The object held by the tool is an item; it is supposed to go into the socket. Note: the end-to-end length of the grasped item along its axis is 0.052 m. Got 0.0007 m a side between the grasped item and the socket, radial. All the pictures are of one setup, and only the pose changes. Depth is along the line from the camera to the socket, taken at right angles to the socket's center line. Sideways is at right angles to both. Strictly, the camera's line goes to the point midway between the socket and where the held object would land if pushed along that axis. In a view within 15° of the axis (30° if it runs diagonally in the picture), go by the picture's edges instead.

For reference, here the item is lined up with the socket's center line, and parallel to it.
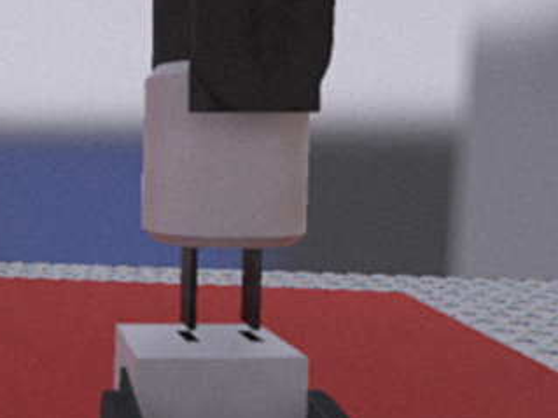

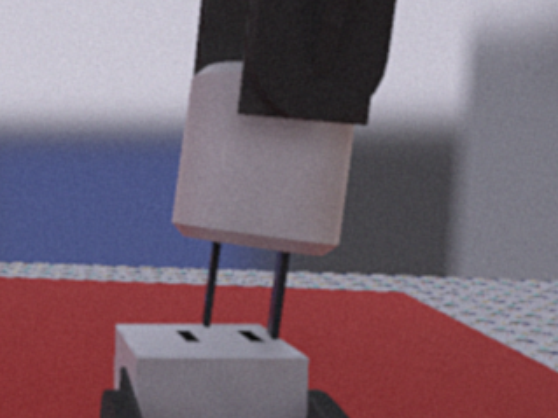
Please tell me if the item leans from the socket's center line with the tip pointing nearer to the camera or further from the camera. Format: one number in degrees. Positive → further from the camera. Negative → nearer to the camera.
-6
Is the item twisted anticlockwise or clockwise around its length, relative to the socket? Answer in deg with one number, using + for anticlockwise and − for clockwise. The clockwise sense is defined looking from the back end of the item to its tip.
-16
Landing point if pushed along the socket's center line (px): x=238, y=336
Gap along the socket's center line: 1.1 mm

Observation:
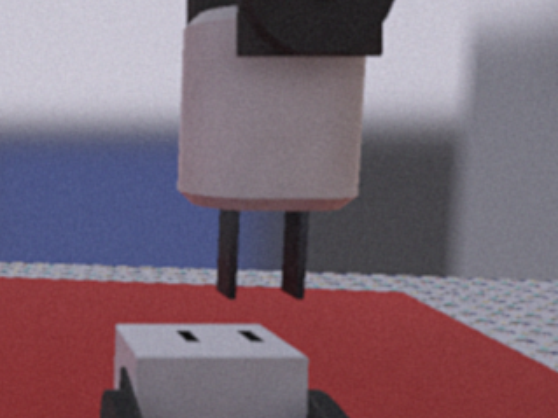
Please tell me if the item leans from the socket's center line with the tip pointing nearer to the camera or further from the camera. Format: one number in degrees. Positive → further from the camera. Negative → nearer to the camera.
2
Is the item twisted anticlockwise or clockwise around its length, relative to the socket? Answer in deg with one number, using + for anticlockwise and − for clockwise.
1
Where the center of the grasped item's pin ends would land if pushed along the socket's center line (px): x=257, y=347
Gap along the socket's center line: 10.0 mm

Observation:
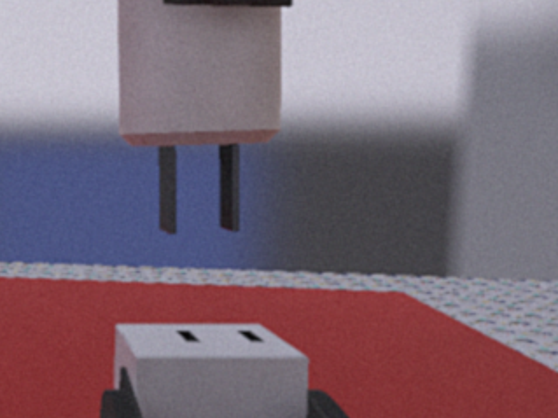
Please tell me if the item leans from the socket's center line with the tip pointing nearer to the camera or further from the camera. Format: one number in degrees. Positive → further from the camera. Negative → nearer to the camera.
1
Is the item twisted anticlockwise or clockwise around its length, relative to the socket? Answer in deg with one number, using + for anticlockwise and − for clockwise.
3
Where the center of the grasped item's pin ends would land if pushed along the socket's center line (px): x=196, y=334
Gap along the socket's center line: 21.3 mm

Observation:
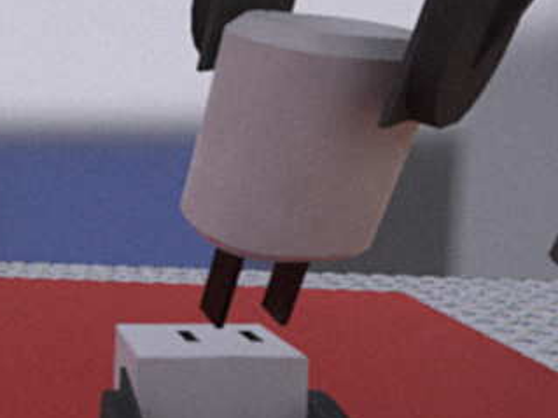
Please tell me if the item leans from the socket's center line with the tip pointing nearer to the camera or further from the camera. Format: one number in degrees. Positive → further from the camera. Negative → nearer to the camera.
18
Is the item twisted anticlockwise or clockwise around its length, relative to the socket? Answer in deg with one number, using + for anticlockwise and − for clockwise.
12
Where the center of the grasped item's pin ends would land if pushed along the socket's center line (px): x=240, y=357
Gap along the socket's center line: 7.3 mm

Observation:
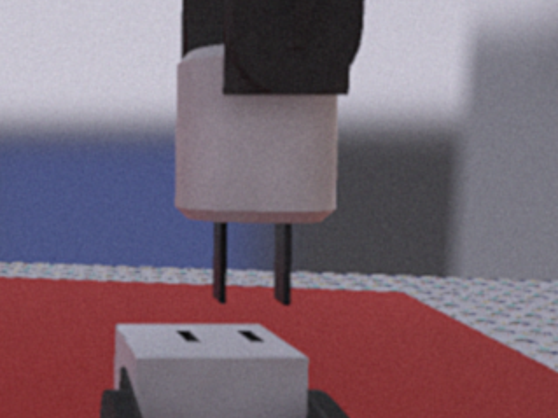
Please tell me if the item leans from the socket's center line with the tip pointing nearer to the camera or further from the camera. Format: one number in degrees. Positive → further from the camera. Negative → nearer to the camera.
-1
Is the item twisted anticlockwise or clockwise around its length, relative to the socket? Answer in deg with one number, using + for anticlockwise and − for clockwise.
-7
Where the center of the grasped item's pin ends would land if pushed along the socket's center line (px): x=249, y=328
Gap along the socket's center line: 5.7 mm

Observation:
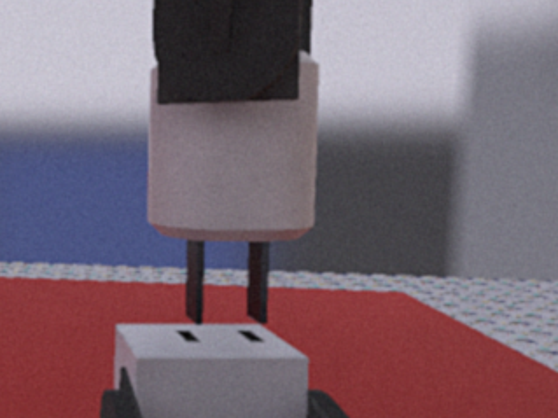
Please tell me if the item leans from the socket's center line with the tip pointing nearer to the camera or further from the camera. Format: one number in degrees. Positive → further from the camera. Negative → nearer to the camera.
0
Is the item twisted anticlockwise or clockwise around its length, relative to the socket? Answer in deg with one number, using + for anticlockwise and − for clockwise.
1
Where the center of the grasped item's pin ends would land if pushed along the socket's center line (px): x=224, y=337
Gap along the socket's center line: 3.4 mm

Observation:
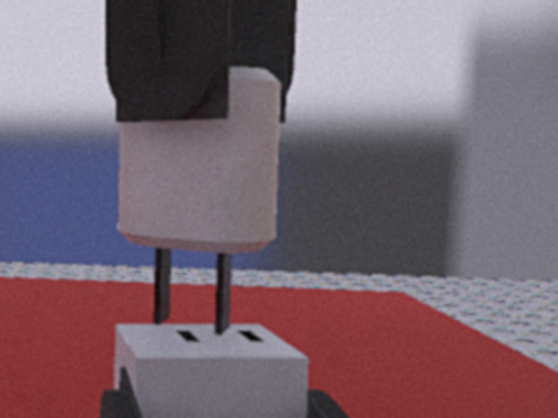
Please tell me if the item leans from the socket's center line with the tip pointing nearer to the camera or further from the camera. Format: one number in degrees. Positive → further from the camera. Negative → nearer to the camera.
0
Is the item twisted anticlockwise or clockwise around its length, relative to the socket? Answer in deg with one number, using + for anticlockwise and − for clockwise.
-34
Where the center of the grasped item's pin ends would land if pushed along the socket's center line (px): x=191, y=329
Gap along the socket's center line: 0.6 mm
